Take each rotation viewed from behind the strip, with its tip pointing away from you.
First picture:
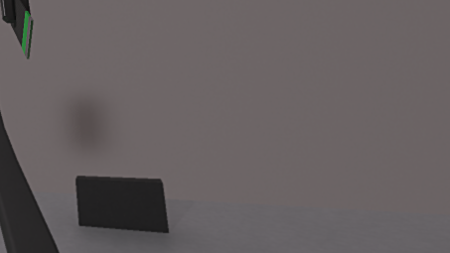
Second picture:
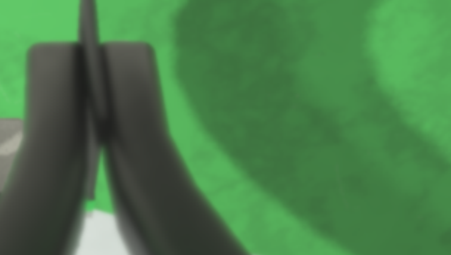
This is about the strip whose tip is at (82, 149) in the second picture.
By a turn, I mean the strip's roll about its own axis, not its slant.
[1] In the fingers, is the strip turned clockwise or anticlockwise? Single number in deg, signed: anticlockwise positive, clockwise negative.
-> +4
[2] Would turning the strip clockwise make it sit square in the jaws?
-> yes
